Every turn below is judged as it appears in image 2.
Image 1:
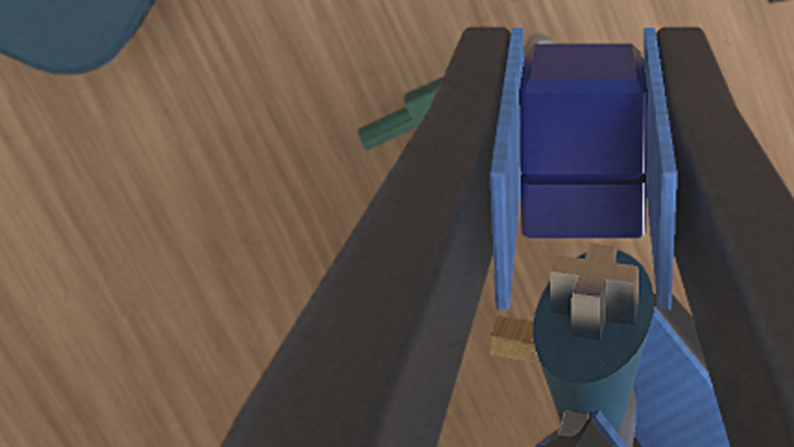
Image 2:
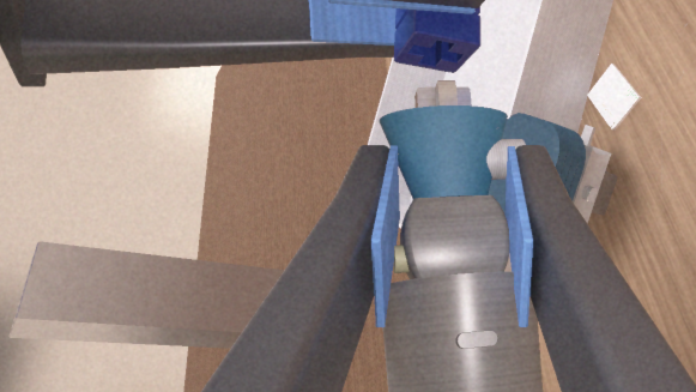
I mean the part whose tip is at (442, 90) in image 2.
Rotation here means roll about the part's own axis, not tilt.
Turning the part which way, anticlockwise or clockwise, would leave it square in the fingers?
Anticlockwise
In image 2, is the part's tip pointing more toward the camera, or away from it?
Away
